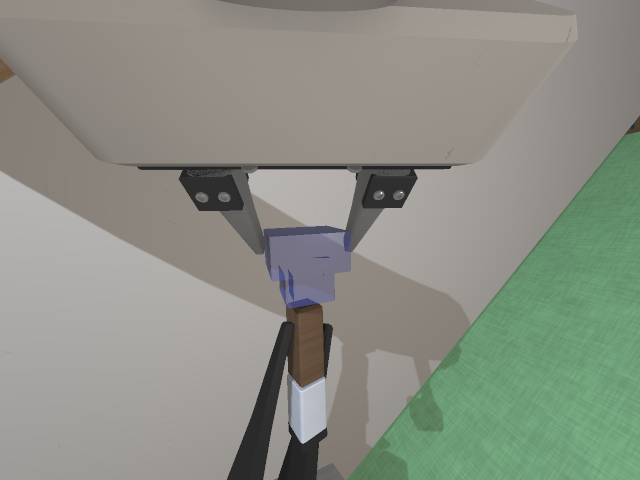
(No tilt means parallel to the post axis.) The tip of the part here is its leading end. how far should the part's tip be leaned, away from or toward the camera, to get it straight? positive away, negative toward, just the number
-6.5°

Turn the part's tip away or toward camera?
toward

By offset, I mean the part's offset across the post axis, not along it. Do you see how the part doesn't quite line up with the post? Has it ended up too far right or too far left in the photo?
It's ended up too far right.

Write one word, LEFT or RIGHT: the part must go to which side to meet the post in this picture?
LEFT

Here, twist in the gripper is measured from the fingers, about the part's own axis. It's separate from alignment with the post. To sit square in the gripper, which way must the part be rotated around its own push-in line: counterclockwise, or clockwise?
It must be rotated clockwise, by 14.8 degrees.

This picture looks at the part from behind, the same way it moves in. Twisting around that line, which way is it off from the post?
Clockwise.

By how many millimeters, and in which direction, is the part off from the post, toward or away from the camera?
2.9 mm toward the camera
